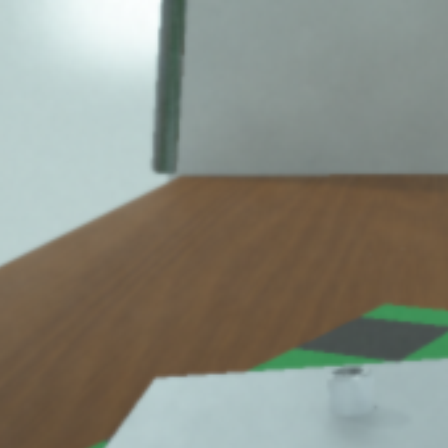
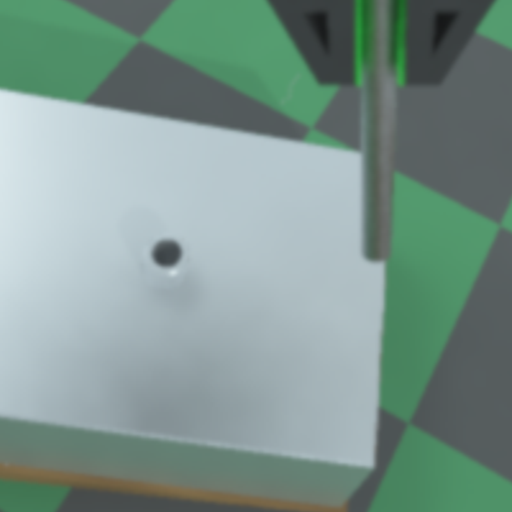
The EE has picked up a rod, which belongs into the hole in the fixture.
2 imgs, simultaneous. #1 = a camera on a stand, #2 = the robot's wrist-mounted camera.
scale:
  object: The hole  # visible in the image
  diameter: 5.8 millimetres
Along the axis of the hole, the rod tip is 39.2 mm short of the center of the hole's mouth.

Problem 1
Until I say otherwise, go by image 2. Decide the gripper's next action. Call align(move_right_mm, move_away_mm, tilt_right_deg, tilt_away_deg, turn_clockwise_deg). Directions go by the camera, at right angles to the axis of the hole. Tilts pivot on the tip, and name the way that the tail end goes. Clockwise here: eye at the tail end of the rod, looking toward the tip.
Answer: align(-33.7, 7.1, 15, -13, 0)
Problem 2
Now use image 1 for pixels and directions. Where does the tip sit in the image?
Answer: (164,169)
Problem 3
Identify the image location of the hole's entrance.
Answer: (348,371)
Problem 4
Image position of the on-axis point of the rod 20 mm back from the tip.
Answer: (169,68)
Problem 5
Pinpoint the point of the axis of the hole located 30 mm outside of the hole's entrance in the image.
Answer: (333,210)
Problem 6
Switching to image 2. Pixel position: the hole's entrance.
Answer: (167,253)
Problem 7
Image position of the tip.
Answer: (376,250)
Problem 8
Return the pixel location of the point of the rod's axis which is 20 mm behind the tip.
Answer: (377,155)
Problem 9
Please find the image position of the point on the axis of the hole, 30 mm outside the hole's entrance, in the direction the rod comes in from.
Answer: (178,175)
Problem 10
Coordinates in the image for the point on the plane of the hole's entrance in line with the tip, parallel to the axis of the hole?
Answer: (328,341)
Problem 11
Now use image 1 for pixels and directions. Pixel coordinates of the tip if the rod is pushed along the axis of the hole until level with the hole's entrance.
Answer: (187,365)
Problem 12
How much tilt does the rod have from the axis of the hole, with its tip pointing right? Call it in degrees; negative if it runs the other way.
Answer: -11
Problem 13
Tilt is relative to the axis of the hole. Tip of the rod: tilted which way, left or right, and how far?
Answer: 11° to the left
